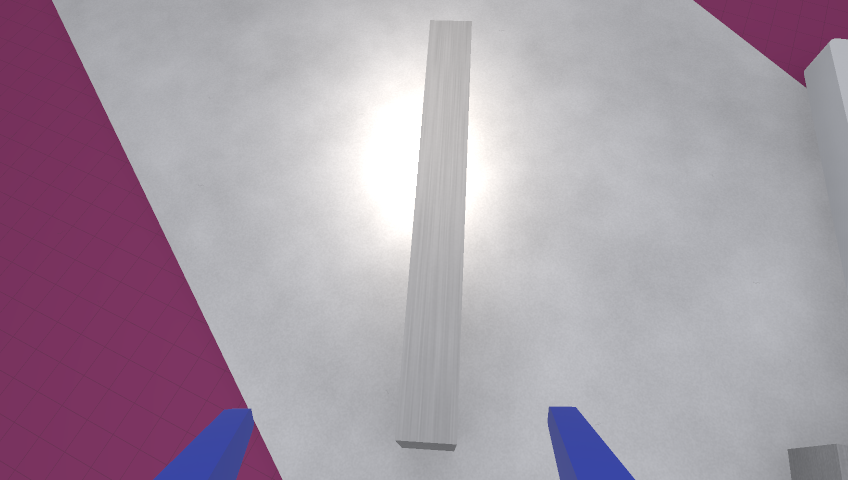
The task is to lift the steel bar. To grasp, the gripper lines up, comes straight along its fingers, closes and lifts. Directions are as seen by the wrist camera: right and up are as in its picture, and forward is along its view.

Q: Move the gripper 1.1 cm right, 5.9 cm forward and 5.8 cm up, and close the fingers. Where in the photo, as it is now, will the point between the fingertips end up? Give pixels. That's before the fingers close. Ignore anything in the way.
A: [437, 207]

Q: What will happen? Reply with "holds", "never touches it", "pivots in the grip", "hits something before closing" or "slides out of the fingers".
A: holds
